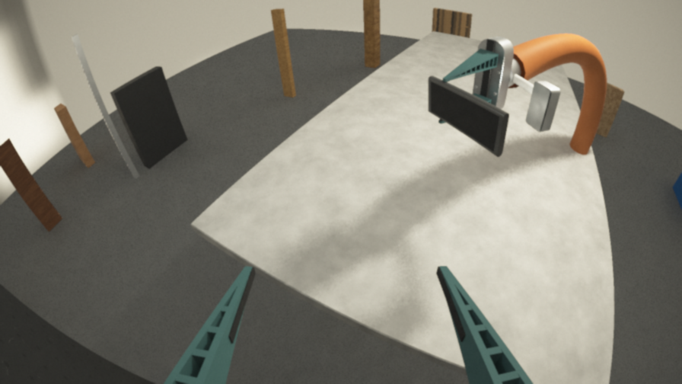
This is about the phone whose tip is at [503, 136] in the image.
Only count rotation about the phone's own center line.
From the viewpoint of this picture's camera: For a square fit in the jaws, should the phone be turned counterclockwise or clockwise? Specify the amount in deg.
3.5° clockwise
